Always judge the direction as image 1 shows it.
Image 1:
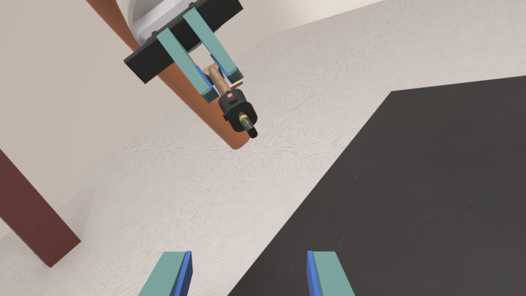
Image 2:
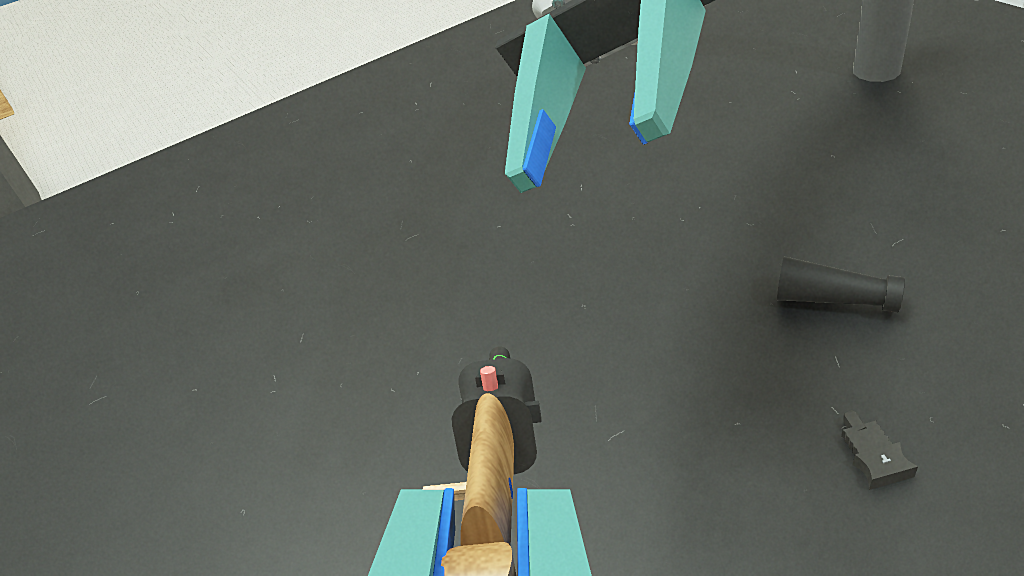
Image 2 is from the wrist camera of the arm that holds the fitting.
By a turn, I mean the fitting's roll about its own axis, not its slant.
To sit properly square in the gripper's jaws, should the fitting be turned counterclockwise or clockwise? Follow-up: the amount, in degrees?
Counterclockwise, 8 degrees
